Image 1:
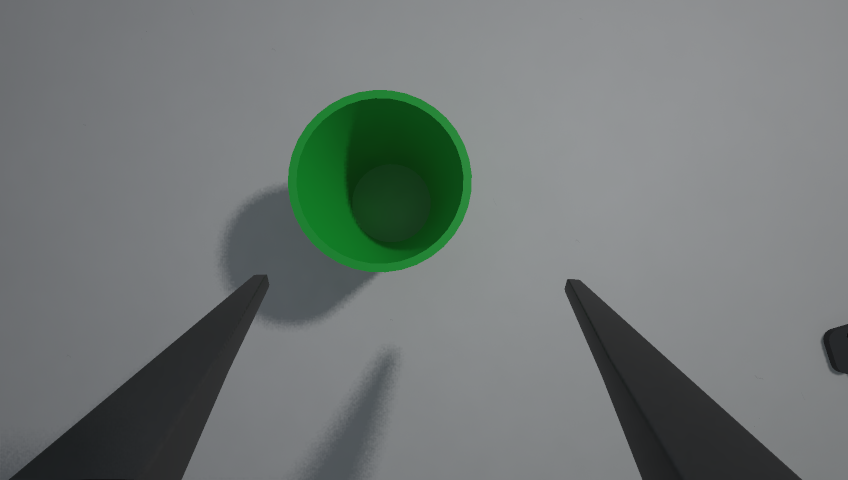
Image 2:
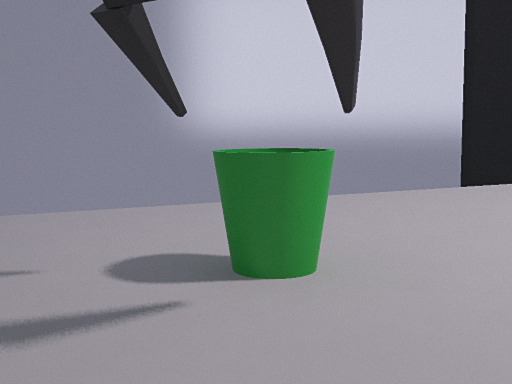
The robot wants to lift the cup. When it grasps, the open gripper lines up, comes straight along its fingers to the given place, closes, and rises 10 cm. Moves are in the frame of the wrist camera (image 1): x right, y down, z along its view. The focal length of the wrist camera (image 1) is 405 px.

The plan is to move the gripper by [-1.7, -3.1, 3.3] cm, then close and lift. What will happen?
It's held firmly, and lifts cleanly.
